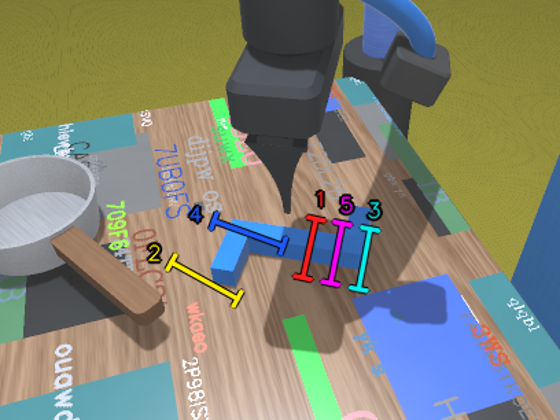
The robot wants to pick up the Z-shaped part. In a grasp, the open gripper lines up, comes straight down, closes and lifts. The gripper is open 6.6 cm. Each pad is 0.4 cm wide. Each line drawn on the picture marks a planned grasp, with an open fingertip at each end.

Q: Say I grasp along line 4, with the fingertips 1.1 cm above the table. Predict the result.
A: A finger hits the Z-shaped part on the way in.
